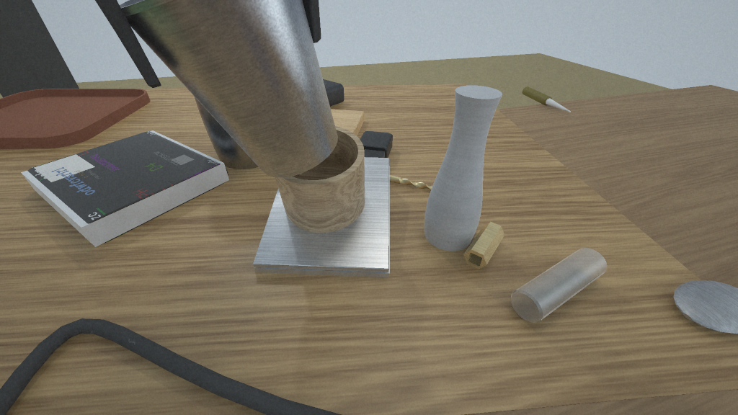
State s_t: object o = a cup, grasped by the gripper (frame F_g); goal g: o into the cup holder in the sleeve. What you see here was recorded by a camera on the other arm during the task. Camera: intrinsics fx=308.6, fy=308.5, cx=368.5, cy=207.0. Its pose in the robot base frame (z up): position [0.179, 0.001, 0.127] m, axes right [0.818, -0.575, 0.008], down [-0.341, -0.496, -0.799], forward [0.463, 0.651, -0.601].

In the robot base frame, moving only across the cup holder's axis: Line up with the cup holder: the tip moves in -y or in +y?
+y
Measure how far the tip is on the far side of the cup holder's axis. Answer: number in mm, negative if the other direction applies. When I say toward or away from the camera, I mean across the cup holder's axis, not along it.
-5.2
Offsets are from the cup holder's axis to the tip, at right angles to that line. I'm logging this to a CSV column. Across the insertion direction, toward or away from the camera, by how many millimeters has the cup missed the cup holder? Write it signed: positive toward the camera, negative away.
5.2
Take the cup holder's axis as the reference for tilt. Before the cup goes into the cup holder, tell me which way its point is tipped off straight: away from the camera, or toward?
Toward
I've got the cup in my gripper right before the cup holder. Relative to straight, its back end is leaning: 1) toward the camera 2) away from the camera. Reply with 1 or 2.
2
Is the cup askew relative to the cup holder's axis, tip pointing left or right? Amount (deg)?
right, 15°
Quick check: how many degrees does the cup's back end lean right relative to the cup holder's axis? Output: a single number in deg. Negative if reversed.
-15
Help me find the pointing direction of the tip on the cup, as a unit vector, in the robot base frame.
[0.32, -0.03, -0.95]
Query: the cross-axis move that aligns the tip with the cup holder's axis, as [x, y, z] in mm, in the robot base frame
[10.0, 1.5, 1.5]
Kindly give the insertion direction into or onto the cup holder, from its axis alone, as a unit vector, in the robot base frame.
[0.12, 0.16, -0.98]
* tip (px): (298, 149)
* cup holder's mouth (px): (317, 151)
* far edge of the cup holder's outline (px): (312, 128)
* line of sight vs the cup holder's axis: 52°
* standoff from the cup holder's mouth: 7.3 mm
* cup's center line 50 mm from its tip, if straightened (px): (275, 39)
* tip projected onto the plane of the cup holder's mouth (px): (301, 160)
